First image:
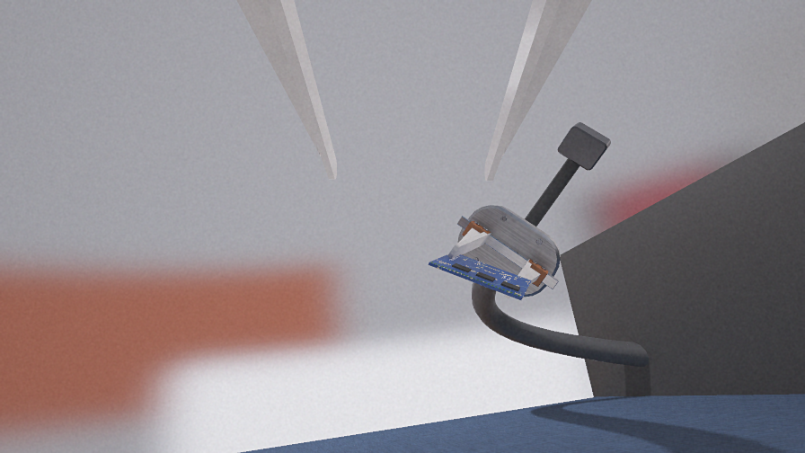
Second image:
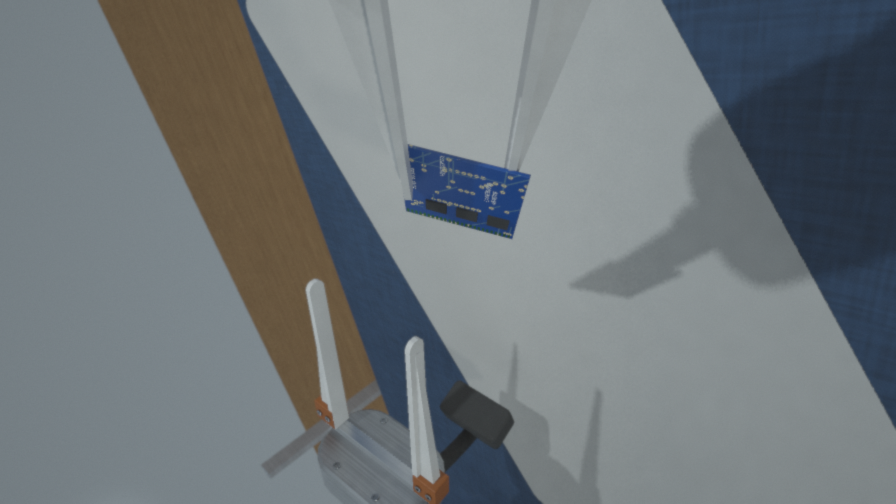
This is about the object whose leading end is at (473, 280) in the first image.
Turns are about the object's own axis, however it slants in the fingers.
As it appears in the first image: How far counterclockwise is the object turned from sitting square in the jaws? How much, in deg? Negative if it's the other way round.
15
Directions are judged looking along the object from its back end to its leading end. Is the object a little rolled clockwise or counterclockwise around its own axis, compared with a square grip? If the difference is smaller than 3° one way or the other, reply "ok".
Clockwise
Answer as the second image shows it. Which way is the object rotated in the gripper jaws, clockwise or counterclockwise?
Clockwise
